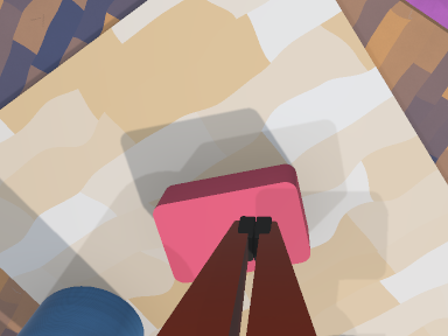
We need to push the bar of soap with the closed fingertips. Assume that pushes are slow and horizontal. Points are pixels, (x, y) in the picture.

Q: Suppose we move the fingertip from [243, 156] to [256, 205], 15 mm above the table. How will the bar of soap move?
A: It slides, and turns clockwise by about 20° (seen from above).
